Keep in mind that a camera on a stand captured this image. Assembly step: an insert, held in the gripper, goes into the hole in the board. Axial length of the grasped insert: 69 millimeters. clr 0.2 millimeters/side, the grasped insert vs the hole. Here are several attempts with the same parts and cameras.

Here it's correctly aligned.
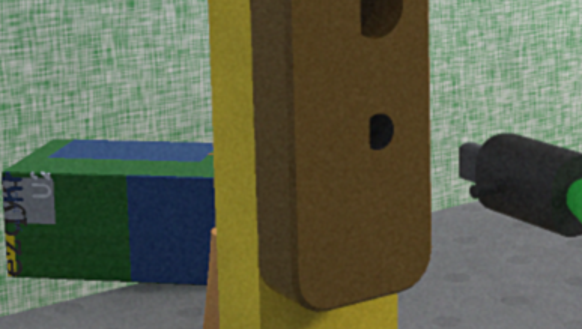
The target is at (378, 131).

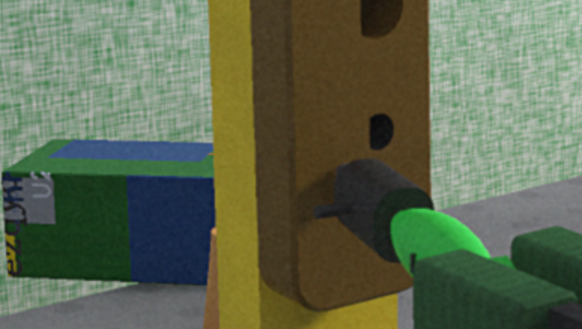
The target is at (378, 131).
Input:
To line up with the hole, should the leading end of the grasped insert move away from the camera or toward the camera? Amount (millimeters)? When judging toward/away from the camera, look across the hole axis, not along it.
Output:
4.1 mm away
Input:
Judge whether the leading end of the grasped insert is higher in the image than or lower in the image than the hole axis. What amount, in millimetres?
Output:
10.4 mm lower
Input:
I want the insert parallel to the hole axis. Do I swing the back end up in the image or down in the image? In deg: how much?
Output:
7° up
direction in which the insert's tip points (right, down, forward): [-0.36, -0.17, 0.92]

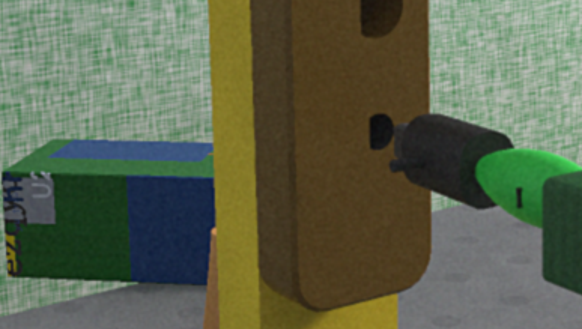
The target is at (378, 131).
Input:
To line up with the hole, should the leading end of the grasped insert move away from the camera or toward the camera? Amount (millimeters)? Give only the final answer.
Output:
0.1 mm toward
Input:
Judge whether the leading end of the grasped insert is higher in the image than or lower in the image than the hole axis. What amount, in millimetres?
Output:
0.2 mm lower
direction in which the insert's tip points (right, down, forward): [-0.48, -0.11, 0.87]

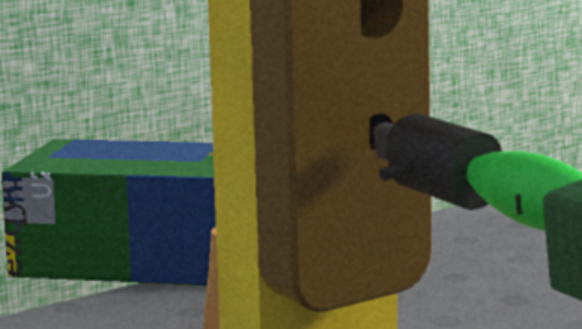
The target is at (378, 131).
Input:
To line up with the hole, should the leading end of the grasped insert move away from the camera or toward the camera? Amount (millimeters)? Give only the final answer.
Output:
0.9 mm away
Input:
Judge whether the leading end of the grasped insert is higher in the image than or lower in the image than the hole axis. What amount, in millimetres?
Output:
1.2 mm lower
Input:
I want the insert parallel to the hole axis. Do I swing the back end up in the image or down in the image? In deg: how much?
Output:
0°
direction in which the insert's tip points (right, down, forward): [-0.56, -0.12, 0.82]

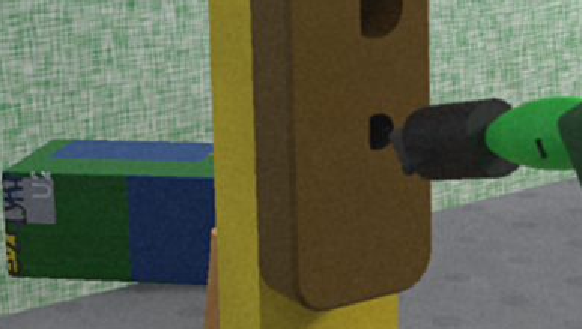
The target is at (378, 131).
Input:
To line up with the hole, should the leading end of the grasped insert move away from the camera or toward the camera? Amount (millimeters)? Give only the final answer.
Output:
0.7 mm away
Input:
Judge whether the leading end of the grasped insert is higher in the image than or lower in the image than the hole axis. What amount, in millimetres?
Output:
1.1 mm lower
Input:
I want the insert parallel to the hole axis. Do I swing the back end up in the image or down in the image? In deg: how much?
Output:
13° down
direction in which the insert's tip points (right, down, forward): [-0.55, 0.11, 0.83]
